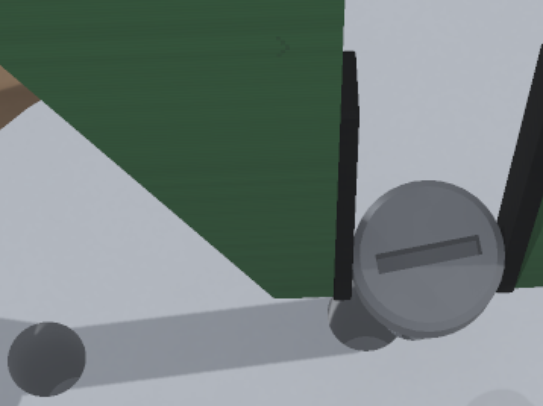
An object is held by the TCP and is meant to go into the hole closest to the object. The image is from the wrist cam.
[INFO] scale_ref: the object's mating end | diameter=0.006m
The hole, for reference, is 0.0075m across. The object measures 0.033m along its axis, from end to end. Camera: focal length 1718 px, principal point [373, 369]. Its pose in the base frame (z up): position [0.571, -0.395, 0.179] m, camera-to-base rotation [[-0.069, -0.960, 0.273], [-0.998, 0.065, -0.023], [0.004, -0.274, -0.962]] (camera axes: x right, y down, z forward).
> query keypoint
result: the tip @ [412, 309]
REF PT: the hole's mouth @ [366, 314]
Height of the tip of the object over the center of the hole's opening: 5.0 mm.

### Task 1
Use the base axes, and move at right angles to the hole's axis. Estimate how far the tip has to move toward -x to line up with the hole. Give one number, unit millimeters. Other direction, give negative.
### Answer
-1.5
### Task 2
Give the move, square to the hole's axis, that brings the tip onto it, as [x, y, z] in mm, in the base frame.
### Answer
[1.5, 4.2, 0.0]
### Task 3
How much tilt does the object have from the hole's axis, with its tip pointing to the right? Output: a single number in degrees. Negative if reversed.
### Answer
-1.1
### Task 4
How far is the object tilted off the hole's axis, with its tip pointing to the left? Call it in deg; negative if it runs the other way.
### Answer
1.1
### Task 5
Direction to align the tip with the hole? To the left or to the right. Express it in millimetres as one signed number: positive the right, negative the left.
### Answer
-4.3
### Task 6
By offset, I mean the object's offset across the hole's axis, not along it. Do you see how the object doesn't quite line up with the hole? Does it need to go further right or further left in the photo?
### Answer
It needs to go further left.
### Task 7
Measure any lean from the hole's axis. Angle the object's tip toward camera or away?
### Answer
toward
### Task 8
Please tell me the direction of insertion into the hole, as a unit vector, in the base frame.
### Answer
[0.00, 0.00, -1.00]
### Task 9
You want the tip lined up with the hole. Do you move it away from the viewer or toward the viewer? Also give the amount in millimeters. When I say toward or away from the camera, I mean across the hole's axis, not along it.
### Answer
1.0 mm away
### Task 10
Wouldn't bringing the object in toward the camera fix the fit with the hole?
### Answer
No
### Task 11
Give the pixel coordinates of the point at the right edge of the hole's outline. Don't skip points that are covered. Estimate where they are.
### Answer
[405, 315]
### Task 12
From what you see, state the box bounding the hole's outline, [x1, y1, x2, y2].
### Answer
[327, 277, 405, 351]
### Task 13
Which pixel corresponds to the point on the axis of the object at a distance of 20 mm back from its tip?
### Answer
[421, 279]
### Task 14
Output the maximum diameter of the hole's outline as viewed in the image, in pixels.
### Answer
78
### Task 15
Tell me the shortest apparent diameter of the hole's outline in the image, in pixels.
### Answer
73
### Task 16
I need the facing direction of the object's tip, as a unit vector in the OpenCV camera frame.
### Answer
[-0.01, 0.09, 1.00]
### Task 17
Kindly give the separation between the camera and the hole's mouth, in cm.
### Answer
16.5 cm
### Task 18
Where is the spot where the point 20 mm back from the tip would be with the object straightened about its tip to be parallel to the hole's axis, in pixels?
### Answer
[418, 235]
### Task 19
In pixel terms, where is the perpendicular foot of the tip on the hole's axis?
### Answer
[366, 297]
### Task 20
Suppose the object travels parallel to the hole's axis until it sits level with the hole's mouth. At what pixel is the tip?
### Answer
[410, 325]
